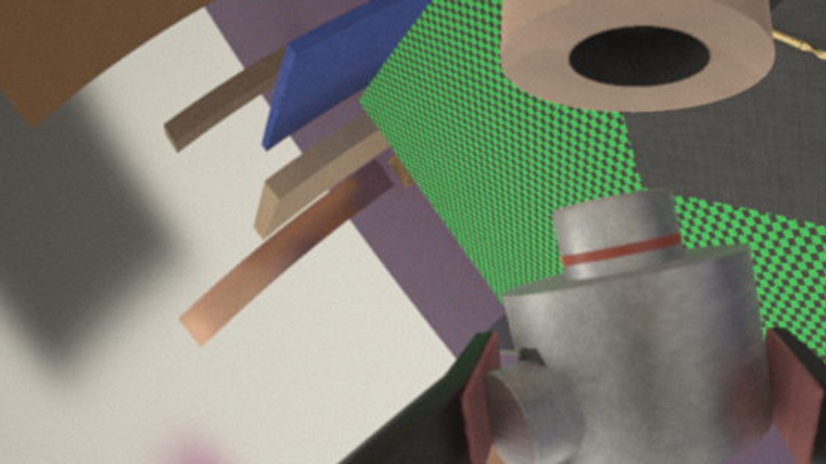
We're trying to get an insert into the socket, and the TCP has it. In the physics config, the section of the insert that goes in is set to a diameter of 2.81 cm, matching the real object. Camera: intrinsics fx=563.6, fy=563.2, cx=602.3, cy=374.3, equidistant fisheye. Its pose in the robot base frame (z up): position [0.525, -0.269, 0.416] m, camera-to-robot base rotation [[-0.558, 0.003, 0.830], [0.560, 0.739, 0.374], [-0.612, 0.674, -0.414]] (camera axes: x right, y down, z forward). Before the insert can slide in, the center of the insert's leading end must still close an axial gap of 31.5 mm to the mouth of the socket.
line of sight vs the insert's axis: 87°
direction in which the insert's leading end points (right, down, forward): [-0.20, -0.95, -0.25]
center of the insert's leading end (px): (611, 198)
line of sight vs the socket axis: 63°
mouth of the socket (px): (639, 59)

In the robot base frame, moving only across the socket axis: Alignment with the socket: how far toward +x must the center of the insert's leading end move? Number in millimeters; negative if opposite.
-11.0

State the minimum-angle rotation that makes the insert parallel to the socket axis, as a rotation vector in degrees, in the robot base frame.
[14, -2, 1]
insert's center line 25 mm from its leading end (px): (632, 304)
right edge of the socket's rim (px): (710, 60)

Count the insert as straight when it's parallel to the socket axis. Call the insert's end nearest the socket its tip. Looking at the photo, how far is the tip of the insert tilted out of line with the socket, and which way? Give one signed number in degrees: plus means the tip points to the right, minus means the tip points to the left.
-10°

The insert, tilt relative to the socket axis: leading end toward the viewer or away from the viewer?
toward

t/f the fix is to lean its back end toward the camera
true
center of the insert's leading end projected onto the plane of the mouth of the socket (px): (608, 75)

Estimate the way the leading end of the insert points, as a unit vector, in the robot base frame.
[-0.10, -0.91, -0.41]

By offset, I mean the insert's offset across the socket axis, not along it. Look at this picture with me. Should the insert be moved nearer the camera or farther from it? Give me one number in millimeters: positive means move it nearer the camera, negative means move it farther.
+8.3 mm

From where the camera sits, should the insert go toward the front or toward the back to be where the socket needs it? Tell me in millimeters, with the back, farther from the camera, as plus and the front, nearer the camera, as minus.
-8.3 mm
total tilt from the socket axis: 14°
